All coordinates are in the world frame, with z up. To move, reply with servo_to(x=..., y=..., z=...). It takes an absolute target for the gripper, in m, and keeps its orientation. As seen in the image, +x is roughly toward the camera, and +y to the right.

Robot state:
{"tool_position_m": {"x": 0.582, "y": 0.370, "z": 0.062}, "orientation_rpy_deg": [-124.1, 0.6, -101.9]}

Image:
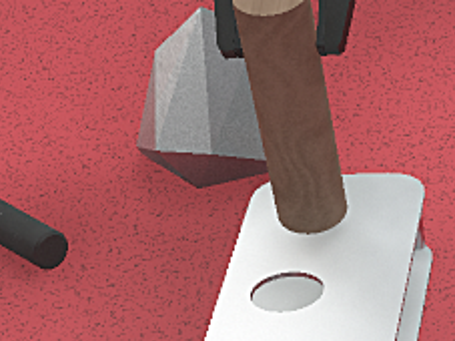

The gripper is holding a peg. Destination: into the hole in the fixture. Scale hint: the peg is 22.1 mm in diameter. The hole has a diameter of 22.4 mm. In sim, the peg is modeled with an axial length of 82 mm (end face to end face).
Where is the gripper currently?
{"x": 0.582, "y": 0.370, "z": 0.062}
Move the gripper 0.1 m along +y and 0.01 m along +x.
servo_to(x=0.592, y=0.470, z=0.062)
